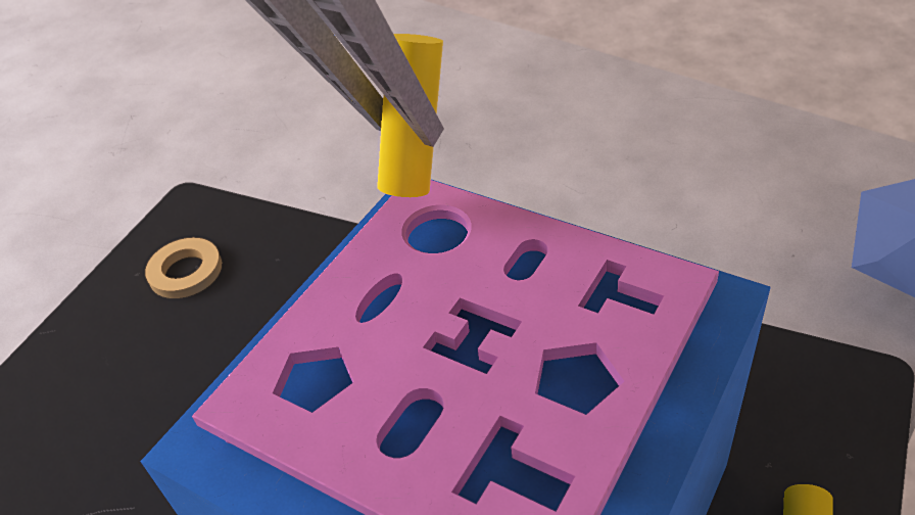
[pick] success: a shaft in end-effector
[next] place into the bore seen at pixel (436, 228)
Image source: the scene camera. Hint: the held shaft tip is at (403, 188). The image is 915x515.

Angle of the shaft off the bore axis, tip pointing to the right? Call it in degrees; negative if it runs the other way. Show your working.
Tip at (403, 188)
50 mm back along its center line: (415, 38)
If it were straight, that would be at (379, 61)
The difference has a component of 39.8 px to the right
At about 3.26 px/mm, that's 39.8 / 3.26 = 12.2 mm
Its upper end leans asin(12.2 / 50) = 14° that way, so its tip points to the left
Answer: -14
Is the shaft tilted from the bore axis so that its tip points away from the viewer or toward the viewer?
Toward
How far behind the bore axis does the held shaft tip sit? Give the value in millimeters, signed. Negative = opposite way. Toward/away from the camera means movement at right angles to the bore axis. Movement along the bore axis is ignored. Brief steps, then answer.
Tip at (403, 188), bore at (436, 228)
Gap along the axis ≈ 12.4 mm
Pushed straight in, it lands at (408, 215)
Its miss has a component of 17.3 px away from the viewer
Scale that way ≈ 1.95 px/mm
Offset = 17.3 / 1.95 = 8.9 mm
Answer: 8.9
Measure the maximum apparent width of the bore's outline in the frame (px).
63 px
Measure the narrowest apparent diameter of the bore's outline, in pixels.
43 px
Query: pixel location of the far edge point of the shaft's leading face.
(399, 180)
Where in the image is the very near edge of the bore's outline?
(440, 250)
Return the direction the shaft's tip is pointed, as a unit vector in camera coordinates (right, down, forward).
[-0.10, 0.92, 0.38]
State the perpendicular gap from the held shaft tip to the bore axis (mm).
12.5 mm
